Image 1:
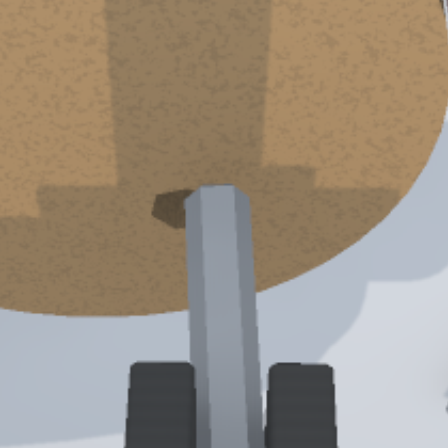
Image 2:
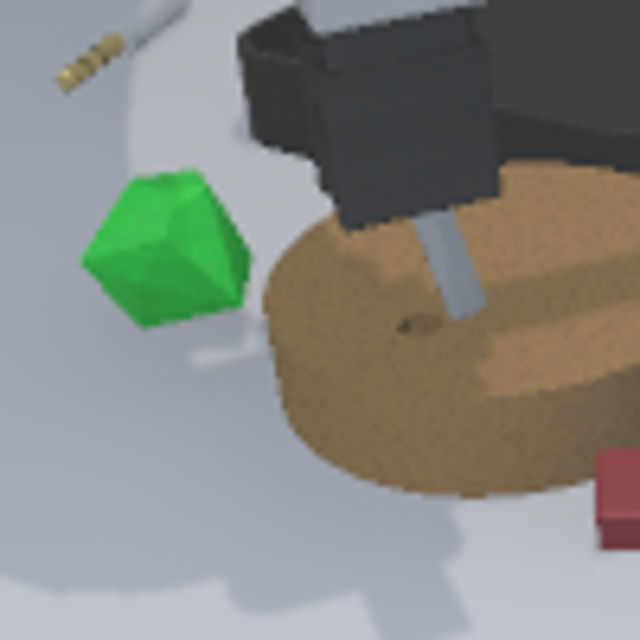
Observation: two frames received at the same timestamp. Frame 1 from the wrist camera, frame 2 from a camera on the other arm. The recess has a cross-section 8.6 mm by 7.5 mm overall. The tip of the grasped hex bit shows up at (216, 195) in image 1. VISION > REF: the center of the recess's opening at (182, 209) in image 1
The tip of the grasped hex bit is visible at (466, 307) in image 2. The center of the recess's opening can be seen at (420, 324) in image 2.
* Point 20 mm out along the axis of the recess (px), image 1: (176, 345)
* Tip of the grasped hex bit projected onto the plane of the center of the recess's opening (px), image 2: (469, 326)

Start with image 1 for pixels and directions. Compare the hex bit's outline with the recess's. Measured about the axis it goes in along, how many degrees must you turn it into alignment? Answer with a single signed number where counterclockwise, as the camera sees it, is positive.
+18 degrees

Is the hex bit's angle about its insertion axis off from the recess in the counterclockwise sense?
No.
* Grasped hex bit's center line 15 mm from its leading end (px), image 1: (222, 313)
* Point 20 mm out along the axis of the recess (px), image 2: (407, 225)
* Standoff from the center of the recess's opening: 3.8 mm

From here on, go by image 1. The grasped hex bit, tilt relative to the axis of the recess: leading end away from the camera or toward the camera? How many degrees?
12° toward

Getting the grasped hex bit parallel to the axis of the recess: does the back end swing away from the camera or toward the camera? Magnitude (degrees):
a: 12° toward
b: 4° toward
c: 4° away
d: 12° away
a
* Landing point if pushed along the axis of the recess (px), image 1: (217, 170)
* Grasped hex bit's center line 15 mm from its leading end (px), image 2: (441, 240)

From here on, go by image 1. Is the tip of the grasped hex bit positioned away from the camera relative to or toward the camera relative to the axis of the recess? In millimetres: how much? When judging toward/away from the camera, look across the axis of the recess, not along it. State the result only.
7.8 mm toward

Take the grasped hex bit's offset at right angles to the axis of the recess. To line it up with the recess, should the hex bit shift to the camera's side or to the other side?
the other side

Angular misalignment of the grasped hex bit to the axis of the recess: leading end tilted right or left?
Left

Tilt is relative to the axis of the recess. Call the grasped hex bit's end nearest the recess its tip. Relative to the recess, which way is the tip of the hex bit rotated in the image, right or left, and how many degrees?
Left, 4 degrees

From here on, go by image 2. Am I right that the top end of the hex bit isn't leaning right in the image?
Yes

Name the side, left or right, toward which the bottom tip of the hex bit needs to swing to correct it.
left
